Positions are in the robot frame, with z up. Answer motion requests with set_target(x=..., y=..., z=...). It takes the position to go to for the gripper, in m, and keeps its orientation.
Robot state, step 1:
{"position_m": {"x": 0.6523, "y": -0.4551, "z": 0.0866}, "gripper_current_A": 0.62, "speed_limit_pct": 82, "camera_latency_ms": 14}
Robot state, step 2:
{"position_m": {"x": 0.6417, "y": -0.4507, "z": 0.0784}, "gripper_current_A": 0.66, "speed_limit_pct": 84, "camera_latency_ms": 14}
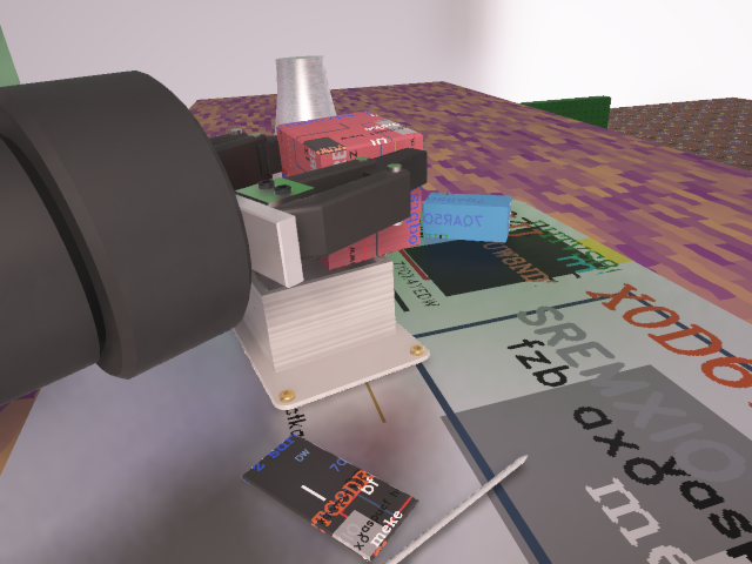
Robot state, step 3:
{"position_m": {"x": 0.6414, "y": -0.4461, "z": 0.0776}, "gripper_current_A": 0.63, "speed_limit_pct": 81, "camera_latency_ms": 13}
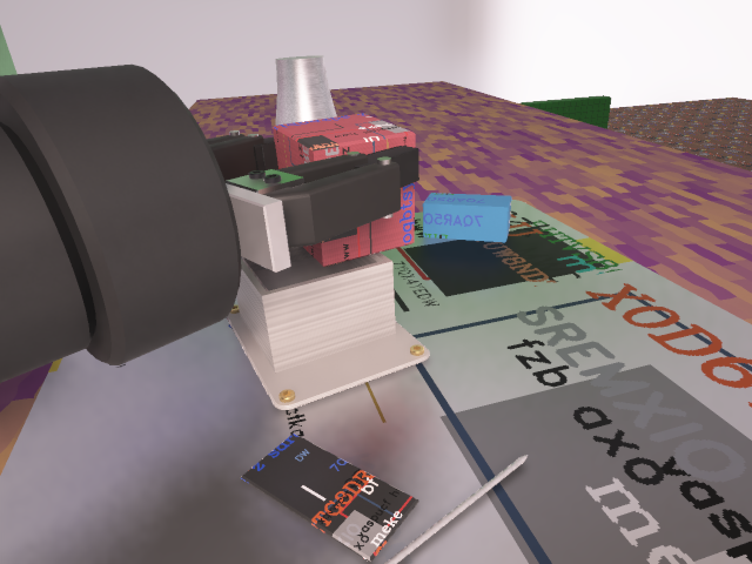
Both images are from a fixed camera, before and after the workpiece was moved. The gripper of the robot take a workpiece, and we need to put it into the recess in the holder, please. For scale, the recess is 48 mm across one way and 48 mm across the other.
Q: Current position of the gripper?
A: {"x": 0.6414, "y": -0.4461, "z": 0.0776}
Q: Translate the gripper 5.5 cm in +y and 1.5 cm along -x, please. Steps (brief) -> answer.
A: Now at {"x": 0.6414, "y": -0.4461, "z": 0.0776}
Move by {"x": -0.0150, "y": 0.0550, "z": 0.0000}
x: 0.6414 - 0.0150 = 0.6264
y: -0.4461 + 0.0550 = -0.3911
z: 0.0776 + 0.0000 = 0.0776
Answer: set_target(x=0.6264, y=-0.3911, z=0.0776)
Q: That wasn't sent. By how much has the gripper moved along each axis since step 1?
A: {"x": -0.0109, "y": 0.0090, "z": -0.0090}
